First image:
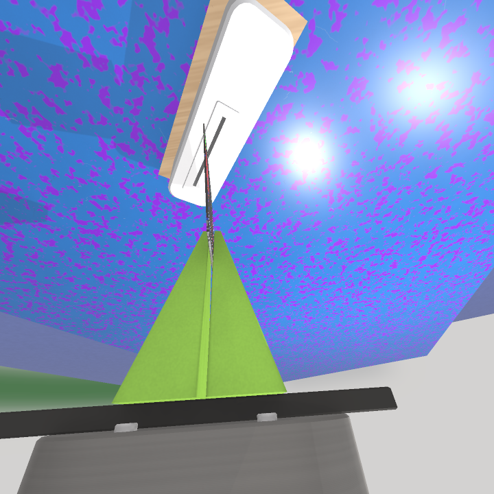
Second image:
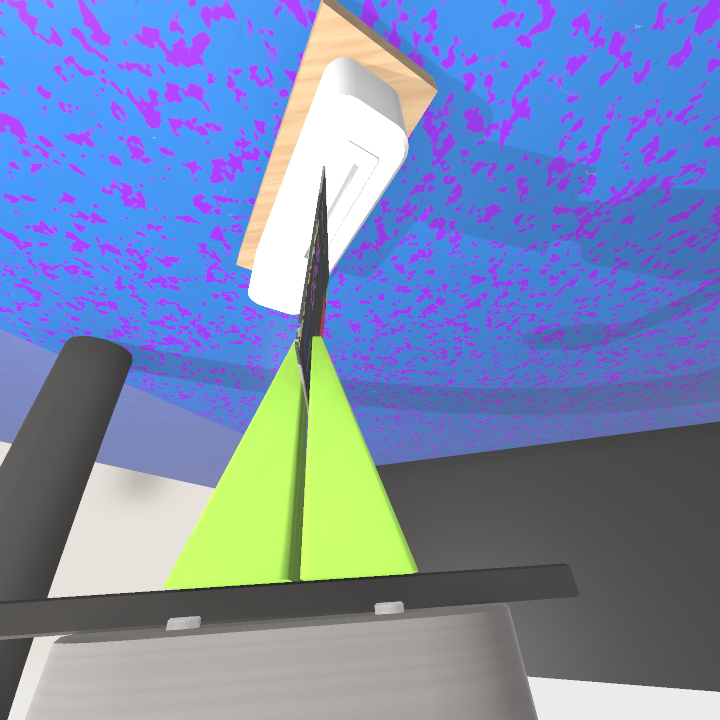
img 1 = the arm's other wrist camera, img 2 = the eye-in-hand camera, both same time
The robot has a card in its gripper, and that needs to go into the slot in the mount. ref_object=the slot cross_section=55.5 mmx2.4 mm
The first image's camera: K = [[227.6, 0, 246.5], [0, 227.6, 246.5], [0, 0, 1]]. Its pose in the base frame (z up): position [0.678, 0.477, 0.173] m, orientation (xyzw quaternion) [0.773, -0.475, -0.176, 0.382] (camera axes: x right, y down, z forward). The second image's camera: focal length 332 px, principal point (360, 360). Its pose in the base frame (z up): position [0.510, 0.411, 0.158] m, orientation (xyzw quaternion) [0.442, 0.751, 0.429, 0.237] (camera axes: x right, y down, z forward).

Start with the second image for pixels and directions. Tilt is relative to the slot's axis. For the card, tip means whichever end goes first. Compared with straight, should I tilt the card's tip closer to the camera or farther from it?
Closer to the camera.
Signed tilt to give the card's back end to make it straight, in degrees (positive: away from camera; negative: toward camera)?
+2°
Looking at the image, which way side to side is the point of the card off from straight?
Right
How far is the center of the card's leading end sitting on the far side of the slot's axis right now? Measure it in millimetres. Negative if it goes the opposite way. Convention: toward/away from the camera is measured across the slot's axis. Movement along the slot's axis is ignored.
-1.7
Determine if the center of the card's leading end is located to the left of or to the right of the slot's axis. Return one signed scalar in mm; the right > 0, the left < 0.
-0.3
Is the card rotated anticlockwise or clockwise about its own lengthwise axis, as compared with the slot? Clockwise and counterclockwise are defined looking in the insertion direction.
Anticlockwise
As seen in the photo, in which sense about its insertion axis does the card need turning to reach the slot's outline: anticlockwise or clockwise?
clockwise
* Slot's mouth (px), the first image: (207, 155)
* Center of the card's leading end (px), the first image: (207, 165)
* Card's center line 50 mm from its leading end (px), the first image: (210, 216)
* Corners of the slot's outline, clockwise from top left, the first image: (222, 116), (226, 118), (195, 186), (192, 185)
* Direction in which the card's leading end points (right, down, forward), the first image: [-0.13, -0.78, 0.61]
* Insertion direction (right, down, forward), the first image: [-0.09, -0.76, 0.65]
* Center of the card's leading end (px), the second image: (326, 227)
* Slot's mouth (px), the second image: (327, 217)
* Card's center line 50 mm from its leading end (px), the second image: (316, 310)
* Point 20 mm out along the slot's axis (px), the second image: (326, 246)
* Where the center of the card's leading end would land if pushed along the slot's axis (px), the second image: (327, 214)
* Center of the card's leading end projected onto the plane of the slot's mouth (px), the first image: (208, 157)
